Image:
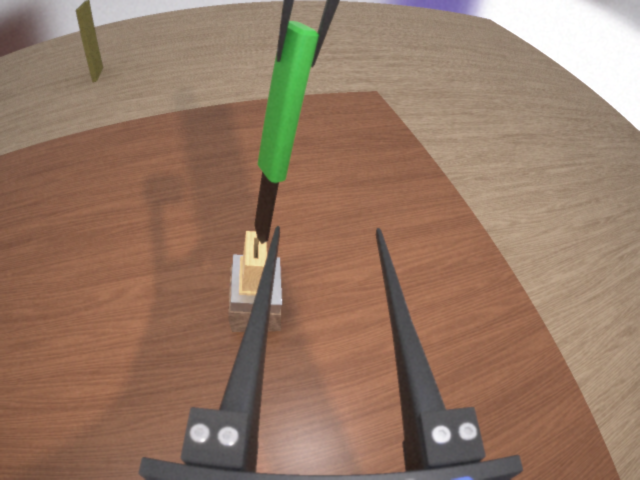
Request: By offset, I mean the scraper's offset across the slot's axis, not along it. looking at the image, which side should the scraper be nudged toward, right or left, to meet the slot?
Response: left

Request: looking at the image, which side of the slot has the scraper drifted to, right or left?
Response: right

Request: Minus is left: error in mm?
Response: 1.7 mm

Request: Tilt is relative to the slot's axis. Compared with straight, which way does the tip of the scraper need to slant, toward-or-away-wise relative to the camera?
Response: Away from the camera

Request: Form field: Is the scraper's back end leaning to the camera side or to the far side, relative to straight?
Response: The back end leans 6° to the far side.

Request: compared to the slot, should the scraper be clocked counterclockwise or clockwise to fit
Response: clockwise

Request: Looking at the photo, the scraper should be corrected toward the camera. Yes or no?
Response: No

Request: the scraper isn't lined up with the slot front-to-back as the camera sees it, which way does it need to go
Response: back, away from the camera

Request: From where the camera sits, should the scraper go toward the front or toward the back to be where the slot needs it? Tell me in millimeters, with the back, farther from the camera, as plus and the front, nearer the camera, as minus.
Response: +1.9 mm

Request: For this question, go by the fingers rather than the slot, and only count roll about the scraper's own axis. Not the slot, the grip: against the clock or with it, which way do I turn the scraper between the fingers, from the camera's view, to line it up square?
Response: with

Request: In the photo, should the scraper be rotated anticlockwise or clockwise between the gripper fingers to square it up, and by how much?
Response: It should be rotated 25° clockwise between the fingers.

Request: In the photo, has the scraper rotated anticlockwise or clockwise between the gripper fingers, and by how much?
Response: It has rotated 25° anticlockwise between the fingers.
